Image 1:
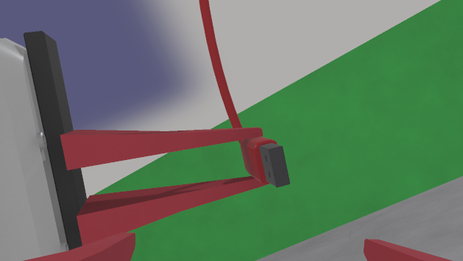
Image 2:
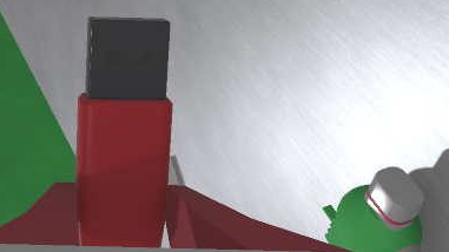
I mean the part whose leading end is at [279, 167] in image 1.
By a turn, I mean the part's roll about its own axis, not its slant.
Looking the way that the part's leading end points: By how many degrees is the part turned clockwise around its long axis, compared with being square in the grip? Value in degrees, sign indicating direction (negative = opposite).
5

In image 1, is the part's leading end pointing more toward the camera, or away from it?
toward

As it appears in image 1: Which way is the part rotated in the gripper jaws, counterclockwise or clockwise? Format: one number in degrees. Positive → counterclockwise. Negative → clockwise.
5
